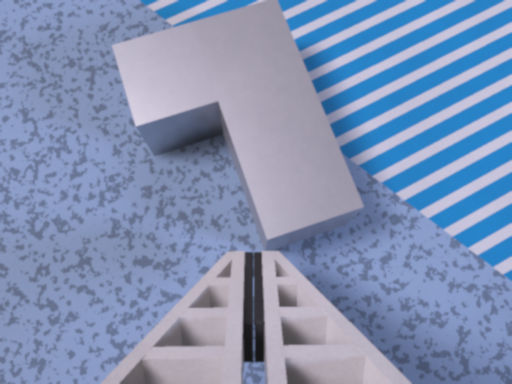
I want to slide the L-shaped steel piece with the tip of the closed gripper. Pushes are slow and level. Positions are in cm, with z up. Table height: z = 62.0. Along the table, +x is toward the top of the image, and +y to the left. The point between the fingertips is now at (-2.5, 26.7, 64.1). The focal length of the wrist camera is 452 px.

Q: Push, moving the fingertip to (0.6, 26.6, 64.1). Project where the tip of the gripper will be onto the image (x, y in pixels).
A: (256, 165)

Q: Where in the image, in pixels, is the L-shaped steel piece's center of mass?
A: (244, 117)

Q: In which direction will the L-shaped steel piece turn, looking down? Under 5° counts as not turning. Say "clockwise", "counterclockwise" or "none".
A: counterclockwise
